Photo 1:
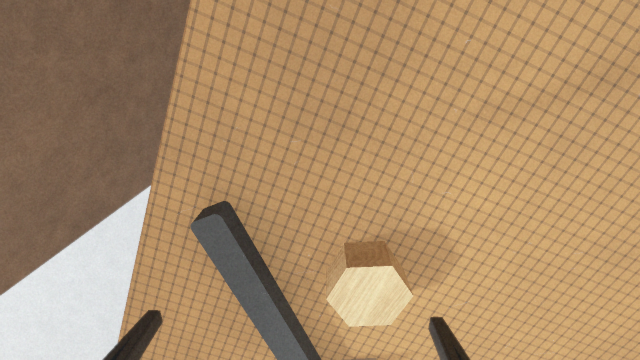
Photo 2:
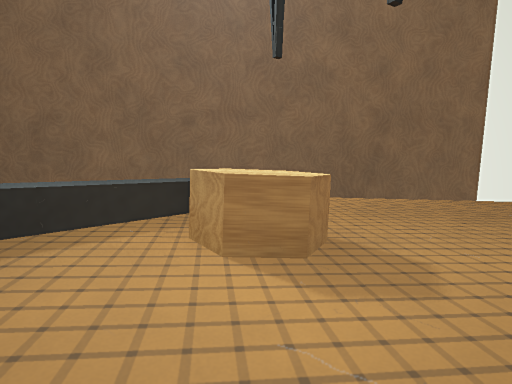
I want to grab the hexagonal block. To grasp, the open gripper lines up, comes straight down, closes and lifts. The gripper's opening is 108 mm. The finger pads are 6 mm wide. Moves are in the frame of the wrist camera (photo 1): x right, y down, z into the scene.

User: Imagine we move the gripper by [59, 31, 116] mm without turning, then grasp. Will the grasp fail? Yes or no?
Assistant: No

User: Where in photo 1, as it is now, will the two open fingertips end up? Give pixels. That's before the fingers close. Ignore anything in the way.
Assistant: [312, 289] and [450, 292]

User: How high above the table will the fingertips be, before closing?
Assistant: 25 mm

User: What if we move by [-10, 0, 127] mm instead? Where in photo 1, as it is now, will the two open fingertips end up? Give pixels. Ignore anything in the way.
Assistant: [229, 246] and [361, 249]
